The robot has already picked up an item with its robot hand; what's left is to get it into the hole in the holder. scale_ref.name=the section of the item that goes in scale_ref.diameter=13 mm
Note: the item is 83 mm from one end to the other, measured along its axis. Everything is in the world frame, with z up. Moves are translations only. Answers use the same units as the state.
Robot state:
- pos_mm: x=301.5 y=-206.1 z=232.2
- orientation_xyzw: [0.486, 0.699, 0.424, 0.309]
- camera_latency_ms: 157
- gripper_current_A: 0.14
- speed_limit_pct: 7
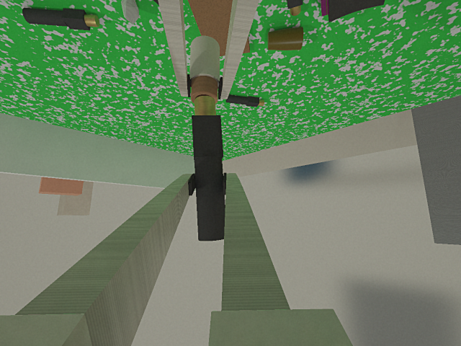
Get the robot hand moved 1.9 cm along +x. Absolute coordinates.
x=320.5 y=-206.1 z=232.2
